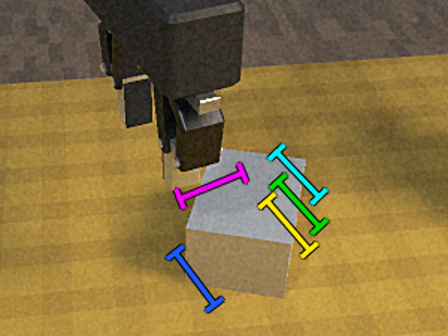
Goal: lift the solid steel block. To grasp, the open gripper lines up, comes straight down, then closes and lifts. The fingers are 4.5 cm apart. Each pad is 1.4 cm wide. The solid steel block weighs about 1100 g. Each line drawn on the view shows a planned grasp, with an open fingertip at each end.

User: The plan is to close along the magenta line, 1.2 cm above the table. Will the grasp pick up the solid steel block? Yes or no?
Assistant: No
